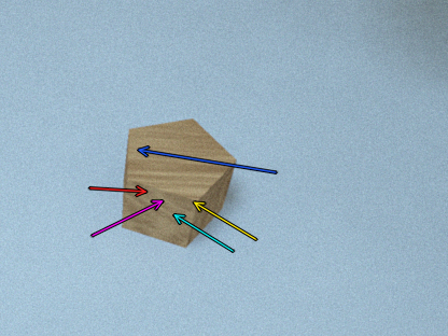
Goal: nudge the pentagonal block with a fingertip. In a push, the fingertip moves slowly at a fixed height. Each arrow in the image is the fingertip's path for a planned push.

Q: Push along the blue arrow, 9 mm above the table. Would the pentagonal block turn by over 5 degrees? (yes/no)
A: yes
